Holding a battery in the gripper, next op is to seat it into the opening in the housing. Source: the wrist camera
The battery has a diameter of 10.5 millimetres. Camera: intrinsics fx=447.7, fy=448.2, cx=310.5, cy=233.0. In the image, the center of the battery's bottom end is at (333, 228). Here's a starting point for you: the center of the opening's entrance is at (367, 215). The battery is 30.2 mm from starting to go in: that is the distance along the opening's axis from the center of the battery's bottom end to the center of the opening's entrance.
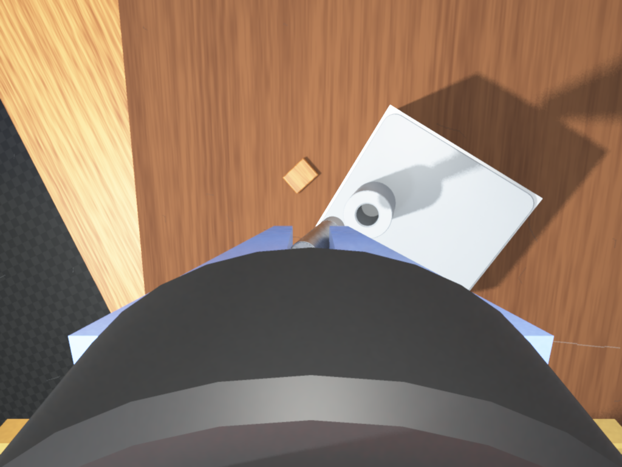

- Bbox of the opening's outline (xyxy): [356, 203, 378, 226]
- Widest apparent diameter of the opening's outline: 23 px
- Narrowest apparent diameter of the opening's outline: 22 px
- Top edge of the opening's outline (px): (367, 203)
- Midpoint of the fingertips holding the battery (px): (310, 238)
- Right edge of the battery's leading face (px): (344, 228)
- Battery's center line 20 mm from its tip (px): (321, 239)
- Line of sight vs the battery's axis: 18°
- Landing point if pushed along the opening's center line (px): (344, 214)
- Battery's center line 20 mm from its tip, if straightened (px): (324, 239)
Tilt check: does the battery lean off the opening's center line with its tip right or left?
Right
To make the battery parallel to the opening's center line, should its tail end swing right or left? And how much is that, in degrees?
3° right
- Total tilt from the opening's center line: 3°
